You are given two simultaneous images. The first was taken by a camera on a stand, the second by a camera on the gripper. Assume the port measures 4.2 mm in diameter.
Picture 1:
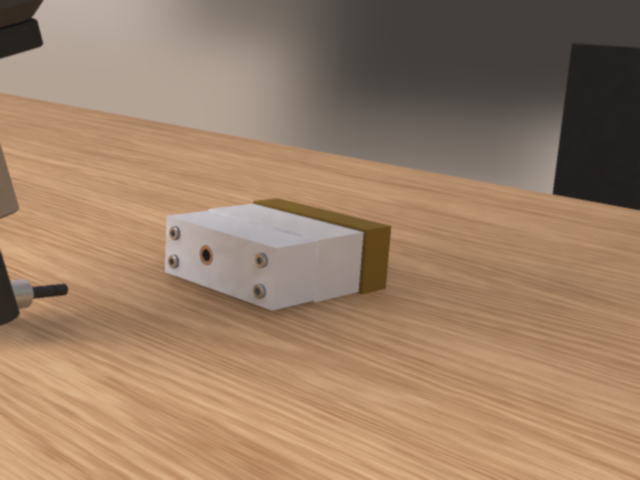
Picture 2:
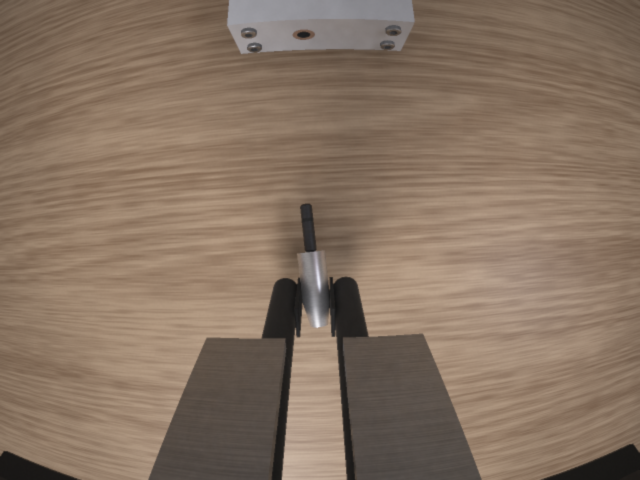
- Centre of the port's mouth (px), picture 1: (206, 255)
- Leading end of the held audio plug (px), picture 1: (65, 289)
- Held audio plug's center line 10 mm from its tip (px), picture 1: (36, 292)
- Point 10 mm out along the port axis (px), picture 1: (182, 259)
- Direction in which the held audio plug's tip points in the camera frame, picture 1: [0.60, -0.04, 0.80]
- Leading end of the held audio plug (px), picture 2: (305, 204)
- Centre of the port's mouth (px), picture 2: (303, 34)
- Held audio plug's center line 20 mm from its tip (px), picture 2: (313, 272)
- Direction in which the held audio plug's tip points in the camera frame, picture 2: [-0.11, -0.99, 0.02]
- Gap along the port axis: 52.8 mm
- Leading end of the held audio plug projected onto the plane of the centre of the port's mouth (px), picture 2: (303, 39)
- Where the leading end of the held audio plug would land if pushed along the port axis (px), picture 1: (205, 264)

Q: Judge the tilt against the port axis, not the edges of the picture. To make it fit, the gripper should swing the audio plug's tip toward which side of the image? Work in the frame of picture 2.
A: Right

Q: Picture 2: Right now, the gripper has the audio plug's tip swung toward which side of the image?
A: Left

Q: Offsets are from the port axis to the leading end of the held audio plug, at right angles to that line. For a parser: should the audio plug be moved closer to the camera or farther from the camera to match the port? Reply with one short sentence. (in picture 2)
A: It should be moved closer to the camera.

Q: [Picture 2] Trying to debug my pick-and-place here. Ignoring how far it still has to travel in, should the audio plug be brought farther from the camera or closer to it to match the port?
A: Closer

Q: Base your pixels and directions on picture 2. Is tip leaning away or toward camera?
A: away
